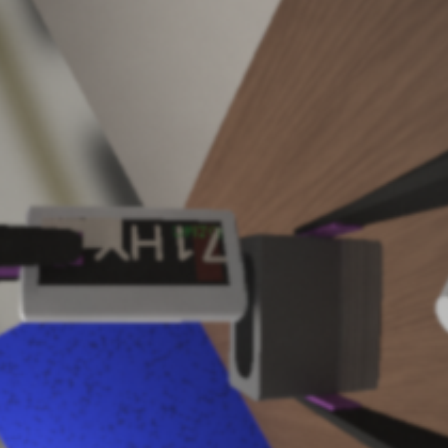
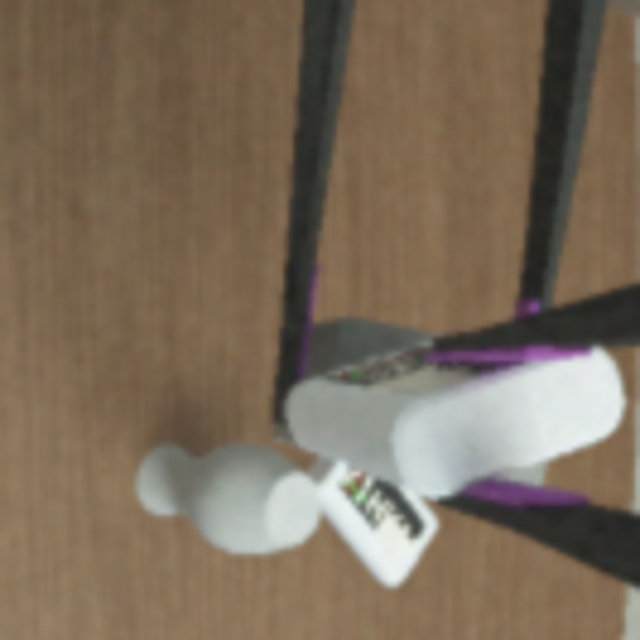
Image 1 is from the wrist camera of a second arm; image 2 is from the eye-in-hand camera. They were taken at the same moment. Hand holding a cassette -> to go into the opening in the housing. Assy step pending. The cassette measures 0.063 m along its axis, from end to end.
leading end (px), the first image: x=236, y=264
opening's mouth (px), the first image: x=244, y=315
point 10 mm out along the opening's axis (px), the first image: x=212, y=315
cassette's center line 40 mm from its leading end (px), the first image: x=102, y=262
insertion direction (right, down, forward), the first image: [0.96, 0.00, 0.29]
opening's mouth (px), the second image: x=446, y=404
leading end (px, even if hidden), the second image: x=374, y=395
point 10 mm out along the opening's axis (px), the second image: x=466, y=405
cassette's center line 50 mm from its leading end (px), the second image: x=479, y=413
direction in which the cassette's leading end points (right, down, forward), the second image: [-0.18, -0.07, 0.98]
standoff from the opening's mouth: 0.0023 m
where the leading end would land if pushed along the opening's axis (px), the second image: x=370, y=395
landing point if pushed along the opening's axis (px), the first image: x=243, y=264
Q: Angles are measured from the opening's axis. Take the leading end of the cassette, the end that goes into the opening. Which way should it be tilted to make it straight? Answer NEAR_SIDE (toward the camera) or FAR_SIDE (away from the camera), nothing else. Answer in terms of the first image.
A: FAR_SIDE
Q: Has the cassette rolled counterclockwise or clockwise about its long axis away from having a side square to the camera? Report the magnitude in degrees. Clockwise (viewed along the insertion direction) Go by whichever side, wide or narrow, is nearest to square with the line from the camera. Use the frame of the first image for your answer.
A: counterclockwise, 29°
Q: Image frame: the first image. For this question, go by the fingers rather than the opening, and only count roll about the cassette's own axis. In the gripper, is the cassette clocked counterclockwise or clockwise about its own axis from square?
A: counterclockwise
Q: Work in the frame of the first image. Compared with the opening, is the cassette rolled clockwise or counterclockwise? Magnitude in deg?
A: counterclockwise, 27°
